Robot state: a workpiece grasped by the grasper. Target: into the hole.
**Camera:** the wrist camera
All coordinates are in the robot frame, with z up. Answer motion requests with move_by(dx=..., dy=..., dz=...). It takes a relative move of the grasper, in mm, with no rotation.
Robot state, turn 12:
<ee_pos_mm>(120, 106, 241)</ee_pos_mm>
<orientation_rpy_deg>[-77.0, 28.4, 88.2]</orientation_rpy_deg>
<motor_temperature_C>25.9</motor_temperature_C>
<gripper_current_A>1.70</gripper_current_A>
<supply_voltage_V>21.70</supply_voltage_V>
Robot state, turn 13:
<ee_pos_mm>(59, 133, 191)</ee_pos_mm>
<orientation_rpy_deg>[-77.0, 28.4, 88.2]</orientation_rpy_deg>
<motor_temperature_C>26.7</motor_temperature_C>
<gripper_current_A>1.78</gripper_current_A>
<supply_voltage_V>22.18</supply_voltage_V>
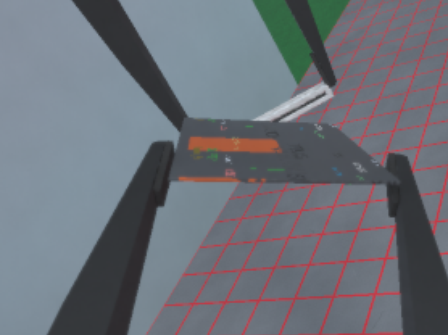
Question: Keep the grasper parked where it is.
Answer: move_by(dx=0, dy=0, dz=0)
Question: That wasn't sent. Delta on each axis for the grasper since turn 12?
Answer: (-61, 27, -50)
